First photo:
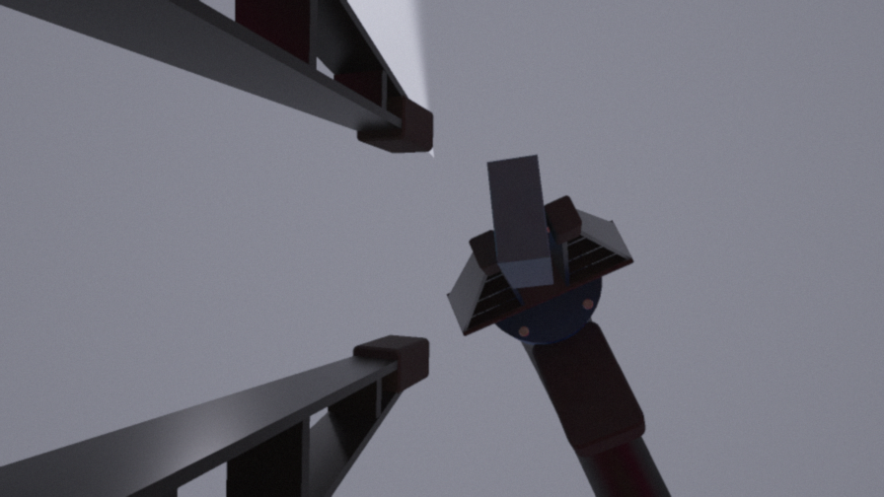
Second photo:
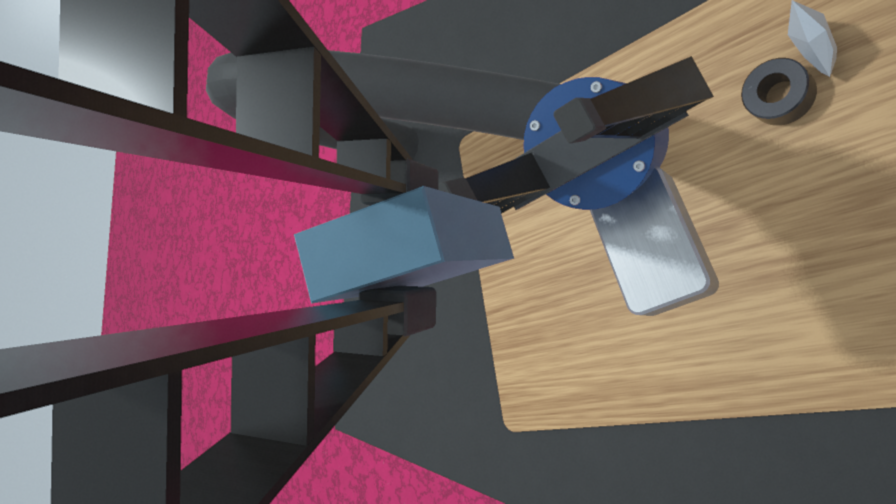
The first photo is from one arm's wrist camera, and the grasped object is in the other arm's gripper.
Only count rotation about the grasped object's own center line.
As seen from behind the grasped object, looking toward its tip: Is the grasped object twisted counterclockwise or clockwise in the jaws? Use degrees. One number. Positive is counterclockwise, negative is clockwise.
17.8

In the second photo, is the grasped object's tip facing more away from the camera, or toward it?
away

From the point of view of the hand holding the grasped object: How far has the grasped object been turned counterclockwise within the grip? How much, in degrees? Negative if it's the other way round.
17.8
